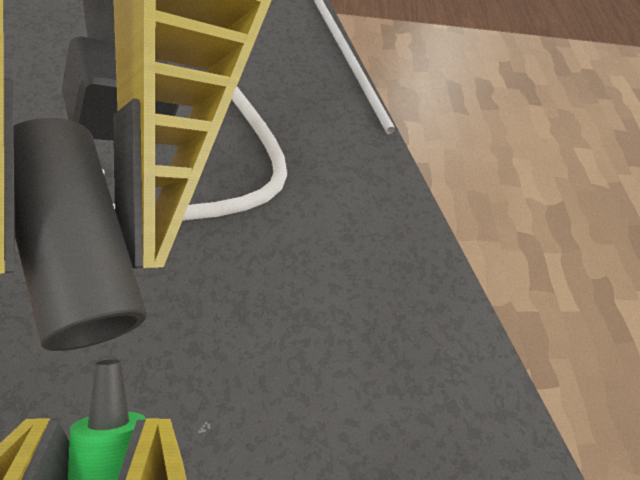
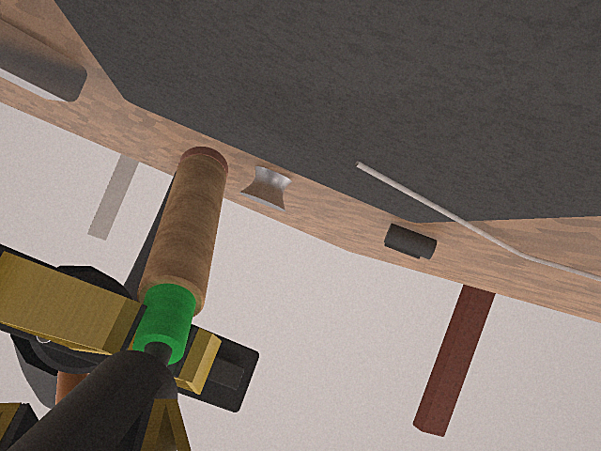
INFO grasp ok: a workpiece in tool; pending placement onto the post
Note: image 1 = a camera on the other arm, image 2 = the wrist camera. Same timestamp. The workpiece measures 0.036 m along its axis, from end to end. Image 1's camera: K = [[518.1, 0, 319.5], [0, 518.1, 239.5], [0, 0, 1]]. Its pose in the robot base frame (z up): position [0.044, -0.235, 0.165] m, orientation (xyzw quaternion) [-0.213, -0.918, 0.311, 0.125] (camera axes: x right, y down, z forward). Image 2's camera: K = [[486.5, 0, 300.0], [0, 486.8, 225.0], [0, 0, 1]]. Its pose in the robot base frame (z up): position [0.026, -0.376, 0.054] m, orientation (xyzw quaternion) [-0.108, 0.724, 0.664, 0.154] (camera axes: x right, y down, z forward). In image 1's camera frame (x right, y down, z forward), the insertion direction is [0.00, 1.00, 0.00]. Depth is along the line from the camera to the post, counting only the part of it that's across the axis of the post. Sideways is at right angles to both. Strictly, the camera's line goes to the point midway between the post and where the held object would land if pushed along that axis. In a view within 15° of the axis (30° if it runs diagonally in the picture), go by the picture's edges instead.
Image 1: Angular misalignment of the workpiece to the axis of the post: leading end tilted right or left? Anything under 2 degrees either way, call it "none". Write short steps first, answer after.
Leading end at (96, 332)
30 mm back along its center line: (54, 175)
If it were straight, that would be at (95, 146)
The difference has a component of 45.4 px left
At about 6.51 px/mm, that's 45.4 / 6.51 = 7.0 mm
Its rear end leans asin(7.0 / 30) = 13° that way, so its leading end points right
Answer: right
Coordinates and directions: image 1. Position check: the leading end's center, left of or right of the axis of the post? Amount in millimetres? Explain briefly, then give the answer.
Leading end at (96, 332), post at (108, 362)
Gap along the axis ≈ 3.8 mm
Pushed straight on, it lands at (96, 355)
Its miss has a component of 11.3 px left
Scale that way ≈ 6.9 px/mm
Offset = 11.3 / 6.9 = 1.6 mm
Answer: 1.6 mm left
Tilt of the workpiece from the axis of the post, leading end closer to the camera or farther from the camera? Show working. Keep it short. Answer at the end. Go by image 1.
If it were straight, the workpiece would be seen about 81° from end-on
It's seen about 105° from end-on
Its rear end leans 105 - 81 = 24° farther from the camera, so its leading end points closer to the camera
Answer: closer
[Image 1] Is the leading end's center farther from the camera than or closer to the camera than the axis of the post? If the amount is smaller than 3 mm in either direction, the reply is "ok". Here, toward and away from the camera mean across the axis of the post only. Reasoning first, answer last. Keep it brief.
Image 1: leading end at (96, 332), post at (108, 362)
Image 2: leading end at (136, 389), post at (148, 389)
Let g be the gap along the axis, d the offset away from image 1's camera, and s the offset to the right in image 1
s ≈ -1.6 mm
In image 1 it looks 4.9 mm out along the axis: 0.98 g + 0.22 d = 4.9
In image 2 it looks 0.5 mm out along the axis: 0.85 g - 0.52 d - 0.05 s = 0.5
Solving: g = 3.8 mm, d = 5.4 mm
Answer: farther
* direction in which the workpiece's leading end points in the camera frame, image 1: [0.38, 0.88, -0.29]
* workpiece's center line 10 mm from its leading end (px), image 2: (110, 421)
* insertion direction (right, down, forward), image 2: [-0.02, -0.62, 0.78]
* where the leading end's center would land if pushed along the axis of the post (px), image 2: (141, 372)
